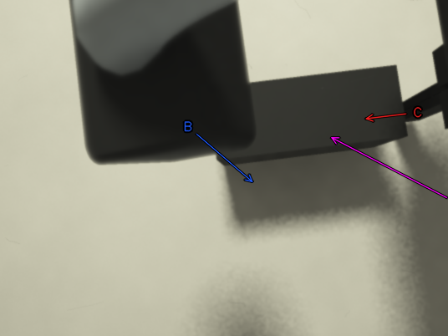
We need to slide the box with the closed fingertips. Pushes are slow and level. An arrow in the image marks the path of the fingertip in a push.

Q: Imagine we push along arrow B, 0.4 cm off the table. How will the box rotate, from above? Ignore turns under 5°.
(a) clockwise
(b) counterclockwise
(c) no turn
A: b
